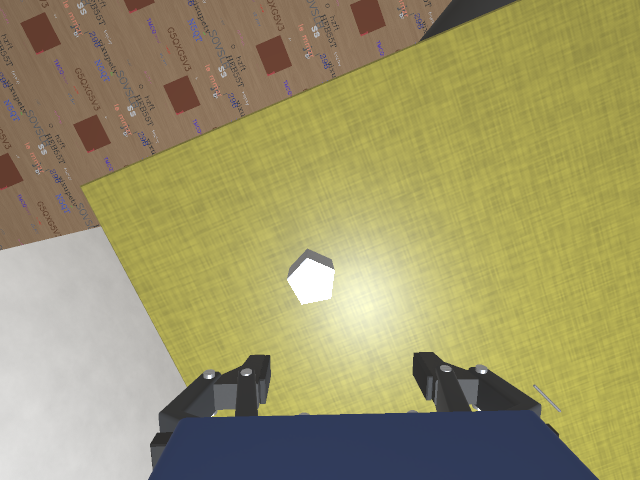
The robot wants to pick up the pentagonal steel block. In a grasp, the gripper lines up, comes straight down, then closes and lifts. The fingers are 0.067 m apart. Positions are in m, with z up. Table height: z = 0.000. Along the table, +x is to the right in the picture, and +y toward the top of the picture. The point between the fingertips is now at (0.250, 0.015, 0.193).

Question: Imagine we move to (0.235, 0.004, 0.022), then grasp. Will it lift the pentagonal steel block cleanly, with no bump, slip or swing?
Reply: Yes

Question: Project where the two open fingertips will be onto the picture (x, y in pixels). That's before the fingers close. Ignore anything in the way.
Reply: (274, 280) and (343, 279)

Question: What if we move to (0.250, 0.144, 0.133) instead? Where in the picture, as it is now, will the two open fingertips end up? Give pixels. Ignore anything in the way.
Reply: (276, 102) and (393, 103)

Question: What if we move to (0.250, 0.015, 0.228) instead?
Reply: (260, 417) and (440, 413)
